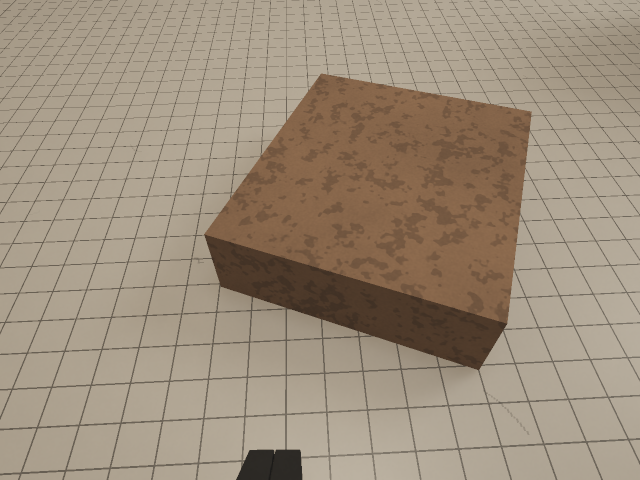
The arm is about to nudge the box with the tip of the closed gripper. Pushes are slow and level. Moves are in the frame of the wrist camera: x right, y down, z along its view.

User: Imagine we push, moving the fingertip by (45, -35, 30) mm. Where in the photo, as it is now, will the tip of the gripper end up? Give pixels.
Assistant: (454, 280)

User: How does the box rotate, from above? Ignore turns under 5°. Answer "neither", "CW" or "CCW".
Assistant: CCW
